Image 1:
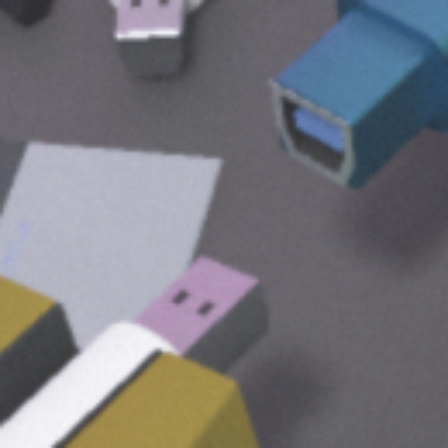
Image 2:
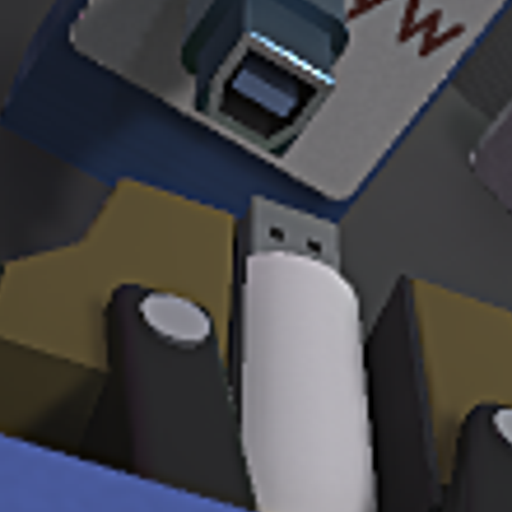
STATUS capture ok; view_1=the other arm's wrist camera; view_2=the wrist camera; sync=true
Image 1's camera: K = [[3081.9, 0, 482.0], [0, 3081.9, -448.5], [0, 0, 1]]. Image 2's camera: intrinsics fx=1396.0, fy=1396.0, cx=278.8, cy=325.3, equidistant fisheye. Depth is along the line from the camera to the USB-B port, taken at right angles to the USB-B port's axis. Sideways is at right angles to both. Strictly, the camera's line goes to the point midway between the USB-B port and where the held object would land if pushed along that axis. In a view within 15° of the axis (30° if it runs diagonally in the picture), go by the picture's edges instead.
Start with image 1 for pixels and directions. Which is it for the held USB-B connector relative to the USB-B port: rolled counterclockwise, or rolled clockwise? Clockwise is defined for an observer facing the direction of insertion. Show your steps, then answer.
Across its tip, its midline runs from [212, 282] to [269, 306]
Matched to the USB-B port, that would run from [211, 276] to [270, 312]
So it's rolled about 12° counterclockwise
Answer: counterclockwise
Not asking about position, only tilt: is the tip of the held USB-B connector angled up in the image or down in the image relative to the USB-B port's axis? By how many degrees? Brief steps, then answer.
Tip at [240, 294]
10 mm back along its center line: [173, 358]
If it were straight, that would be at [173, 358]
The difference has a component of 0.0 px up in the image
At about 10.29 px/mm, that's 0.0 / 10.29 = 0.0 mm
Its back end leans asin(0.0 / 10) = 0° that way
Answer: 0°
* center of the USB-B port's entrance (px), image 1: [314, 137]
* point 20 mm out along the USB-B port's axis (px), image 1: [183, 257]
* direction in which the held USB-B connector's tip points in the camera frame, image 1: [0.61, -0.48, 0.63]
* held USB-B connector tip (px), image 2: [280, 240]
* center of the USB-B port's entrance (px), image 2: [263, 97]
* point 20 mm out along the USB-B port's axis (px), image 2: [262, 192]
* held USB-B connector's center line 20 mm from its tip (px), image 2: [281, 368]
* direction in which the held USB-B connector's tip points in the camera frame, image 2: [0.00, -0.56, 0.83]
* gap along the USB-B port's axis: 17.6 mm
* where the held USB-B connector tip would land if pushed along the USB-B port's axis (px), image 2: [279, 153]
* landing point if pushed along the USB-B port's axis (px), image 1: [353, 187]
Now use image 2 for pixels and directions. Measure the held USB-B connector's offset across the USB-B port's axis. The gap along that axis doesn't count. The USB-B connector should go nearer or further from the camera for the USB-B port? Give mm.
Nearer, 6.4 mm.
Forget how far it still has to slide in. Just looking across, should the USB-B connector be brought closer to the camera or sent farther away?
closer
